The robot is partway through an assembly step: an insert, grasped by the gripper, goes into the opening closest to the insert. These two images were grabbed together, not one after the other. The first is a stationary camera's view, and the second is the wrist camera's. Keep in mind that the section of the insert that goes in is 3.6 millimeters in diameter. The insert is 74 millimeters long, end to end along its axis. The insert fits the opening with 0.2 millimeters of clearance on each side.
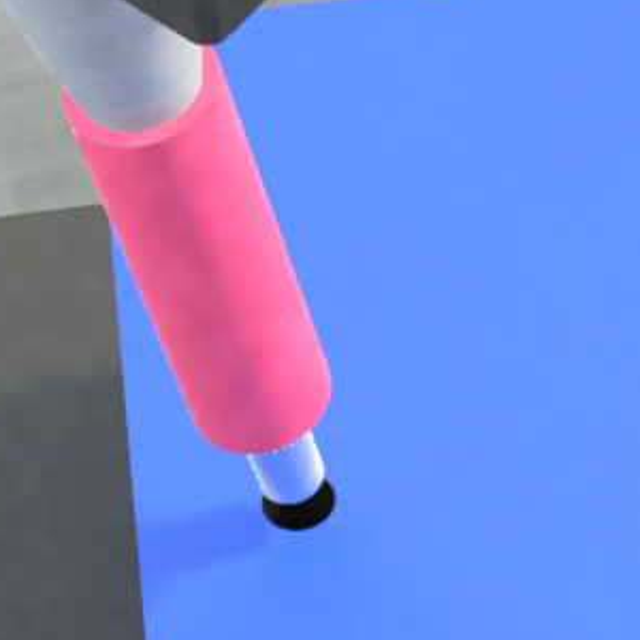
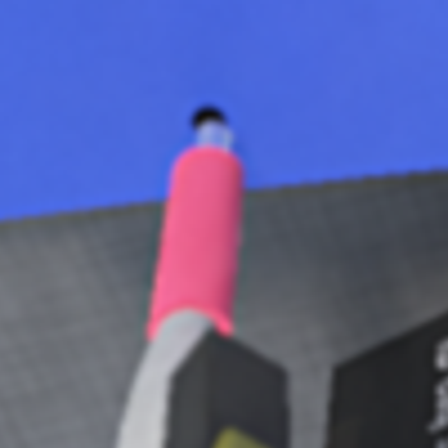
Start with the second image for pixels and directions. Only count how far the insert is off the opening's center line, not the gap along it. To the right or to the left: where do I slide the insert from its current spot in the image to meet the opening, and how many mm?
To the left, 1 mm
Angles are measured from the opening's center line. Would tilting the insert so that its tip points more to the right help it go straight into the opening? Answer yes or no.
yes
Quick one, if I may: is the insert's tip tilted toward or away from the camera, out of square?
Toward
